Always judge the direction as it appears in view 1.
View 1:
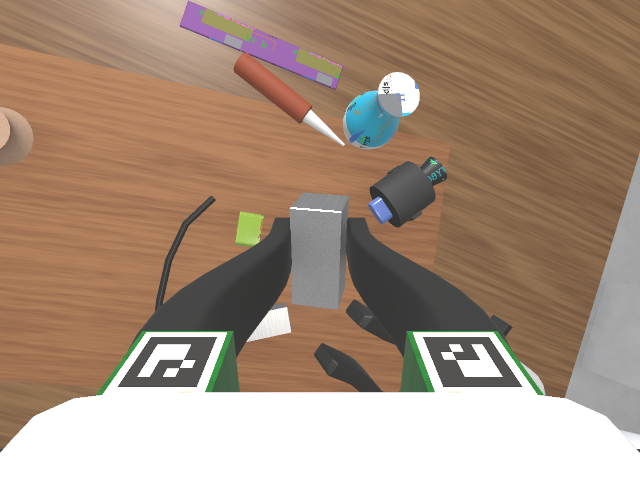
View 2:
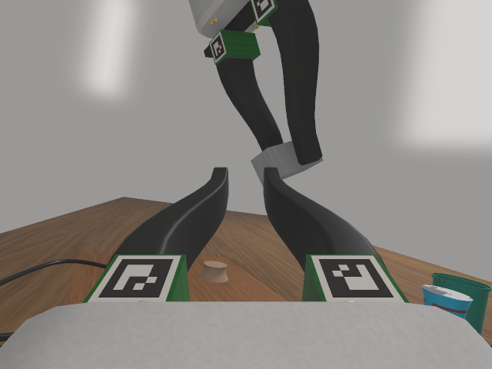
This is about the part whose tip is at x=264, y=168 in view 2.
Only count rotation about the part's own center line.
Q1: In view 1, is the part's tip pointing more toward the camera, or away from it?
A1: away

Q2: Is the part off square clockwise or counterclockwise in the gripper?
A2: clockwise

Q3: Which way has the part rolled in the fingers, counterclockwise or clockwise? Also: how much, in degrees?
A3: 12° clockwise
